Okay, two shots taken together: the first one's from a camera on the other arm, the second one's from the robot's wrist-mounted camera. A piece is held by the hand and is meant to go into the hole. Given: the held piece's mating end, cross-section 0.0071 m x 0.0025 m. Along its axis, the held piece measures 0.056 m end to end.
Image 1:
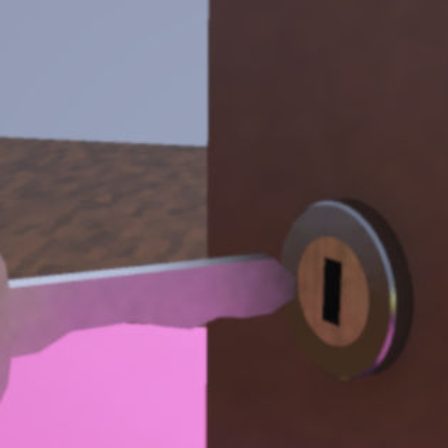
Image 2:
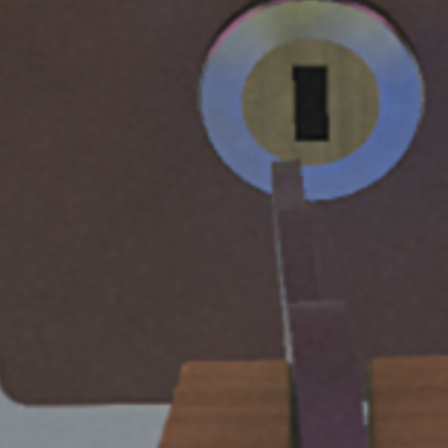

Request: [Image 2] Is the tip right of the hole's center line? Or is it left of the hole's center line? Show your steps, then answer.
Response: Tip at (284, 170), hole at (310, 103)
Gap along the axis ≈ 8.4 mm
Pushed straight in, it lands at (285, 130)
Its miss has a component of 24.5 px left
Scale that way ≈ 10.59 px/mm
Offset = 24.5 / 10.59 = 2.3 mm
Final answer: Left

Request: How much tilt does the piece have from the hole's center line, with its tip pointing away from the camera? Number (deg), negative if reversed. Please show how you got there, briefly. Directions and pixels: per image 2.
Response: Tip at (284, 170)
30 mm back along its center line: (310, 371)
If it were straight, that would be at (278, 364)
The difference has a component of 7.8 px away from the camera
At about 11.65 px/mm, that's 7.8 / 11.65 = 0.7 mm
Its back end leans asin(0.7 / 30) = 1° that way, so its tip points towards the camera
Final answer: -1

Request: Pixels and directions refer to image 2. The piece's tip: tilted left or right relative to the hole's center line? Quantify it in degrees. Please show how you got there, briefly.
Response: Tip at (284, 170)
30 mm back along its center line: (310, 371)
If it were straight, that would be at (278, 364)
The difference has a component of 32.3 px right
At about 14.28 px/mm, that's 32.3 / 14.28 = 2.3 mm
Its back end leans asin(2.3 / 30) = 4° that way, so its tip points left
Final answer: Left, 4 degrees

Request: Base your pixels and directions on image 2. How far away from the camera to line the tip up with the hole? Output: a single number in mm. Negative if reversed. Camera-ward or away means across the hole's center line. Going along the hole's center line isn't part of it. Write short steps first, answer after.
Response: Image 2: tip at (284, 170), hole at (310, 103)
Image 1: tip at (288, 284), hole at (332, 291)
Let g be the gap along the axis, d the offset away from image 2's camera, and s the offset to the right in image 2
s ≈ -2.3 mm
In image 2 it looks 6.0 mm out along the axis: 0.4 g + 0.91 d + 0.02 s = 6.0
In image 1 it looks 4.6 mm out along the axis: 0.78 g - 0.25 d + 0.57 s = 4.6
Solving: g = 8.5 mm, d = 2.9 mm
Final answer: -2.9
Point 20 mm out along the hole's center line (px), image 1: (189, 319)
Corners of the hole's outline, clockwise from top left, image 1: (324, 256), (342, 262), (339, 327), (322, 319)
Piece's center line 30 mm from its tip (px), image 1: (32, 317)
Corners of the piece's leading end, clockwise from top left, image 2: (269, 161), (298, 159), (299, 180), (270, 182)
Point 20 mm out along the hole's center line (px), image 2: (311, 203)
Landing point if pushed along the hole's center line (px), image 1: (346, 273)
